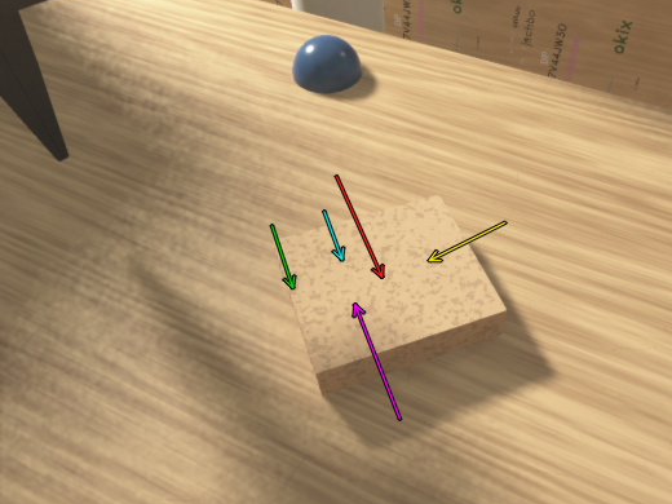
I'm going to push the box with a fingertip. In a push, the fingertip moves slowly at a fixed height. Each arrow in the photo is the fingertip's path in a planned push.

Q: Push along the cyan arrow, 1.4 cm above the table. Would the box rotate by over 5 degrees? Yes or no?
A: Yes
